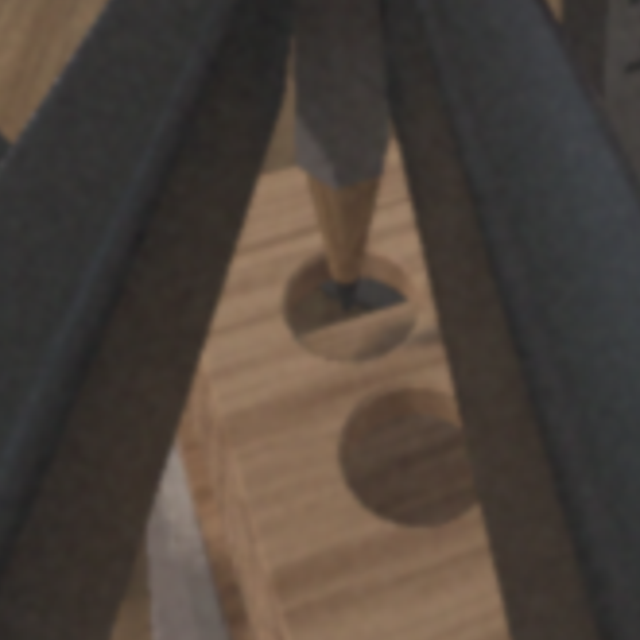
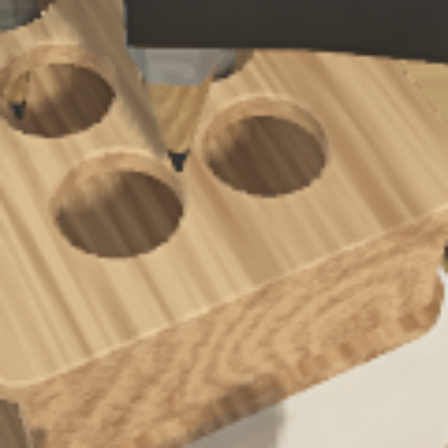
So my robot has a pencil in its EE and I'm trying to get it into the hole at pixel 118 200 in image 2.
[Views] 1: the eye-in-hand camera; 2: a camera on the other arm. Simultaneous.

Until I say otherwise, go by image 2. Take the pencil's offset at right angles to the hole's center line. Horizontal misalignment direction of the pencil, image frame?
right
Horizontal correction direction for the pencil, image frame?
left
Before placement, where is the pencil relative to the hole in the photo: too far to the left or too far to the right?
It's too far to the right.
